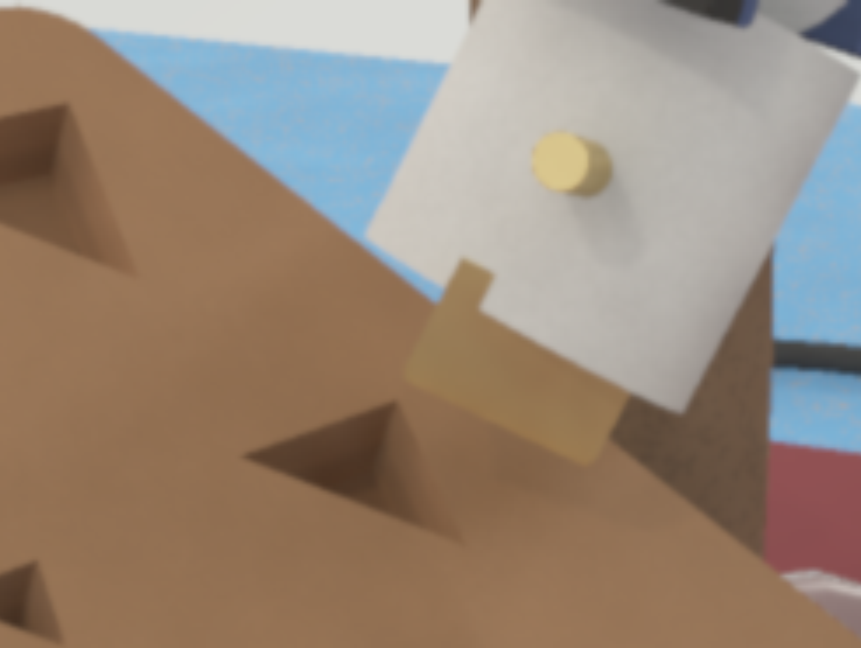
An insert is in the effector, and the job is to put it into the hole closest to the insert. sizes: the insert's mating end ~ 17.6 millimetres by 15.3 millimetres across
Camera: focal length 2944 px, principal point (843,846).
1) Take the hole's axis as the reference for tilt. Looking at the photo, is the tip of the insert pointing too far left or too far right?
It's pointing too far left.

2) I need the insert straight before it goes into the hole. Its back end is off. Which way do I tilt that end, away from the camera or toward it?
Toward the camera.

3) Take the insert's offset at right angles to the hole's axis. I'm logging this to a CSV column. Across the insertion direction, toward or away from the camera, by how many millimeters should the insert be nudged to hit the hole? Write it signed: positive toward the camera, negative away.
1

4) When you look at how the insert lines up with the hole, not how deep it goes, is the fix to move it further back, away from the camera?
No

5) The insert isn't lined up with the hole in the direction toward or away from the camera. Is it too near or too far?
Too far

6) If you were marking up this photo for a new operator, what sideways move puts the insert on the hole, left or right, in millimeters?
Left, 7 mm
